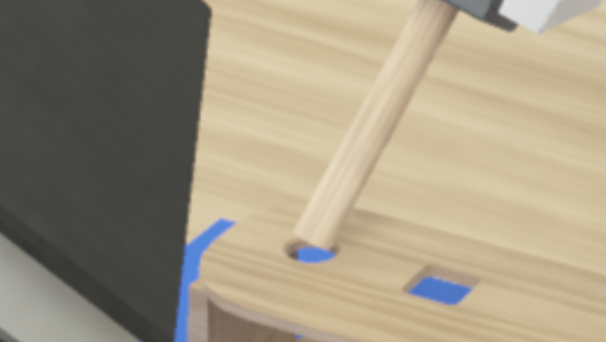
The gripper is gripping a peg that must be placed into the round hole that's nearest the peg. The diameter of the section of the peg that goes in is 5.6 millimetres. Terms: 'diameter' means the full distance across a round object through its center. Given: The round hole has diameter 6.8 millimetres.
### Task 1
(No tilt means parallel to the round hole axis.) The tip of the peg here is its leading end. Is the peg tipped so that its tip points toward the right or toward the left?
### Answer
Its tip points toward the left.
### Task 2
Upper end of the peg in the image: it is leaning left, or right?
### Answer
right
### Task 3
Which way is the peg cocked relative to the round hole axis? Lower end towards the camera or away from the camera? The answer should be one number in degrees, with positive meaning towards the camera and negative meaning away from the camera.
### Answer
20
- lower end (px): (311,240)
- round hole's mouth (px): (311,248)
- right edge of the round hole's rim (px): (336,248)
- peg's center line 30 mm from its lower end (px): (416,46)
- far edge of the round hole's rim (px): (311,236)
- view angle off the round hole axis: 61°
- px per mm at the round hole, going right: 7.4
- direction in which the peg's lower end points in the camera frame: [-0.47, 0.88, -0.03]
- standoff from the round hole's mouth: 1.7 mm
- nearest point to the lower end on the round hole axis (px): (311,237)
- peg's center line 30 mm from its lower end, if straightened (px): (317,40)
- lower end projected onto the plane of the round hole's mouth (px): (311,251)
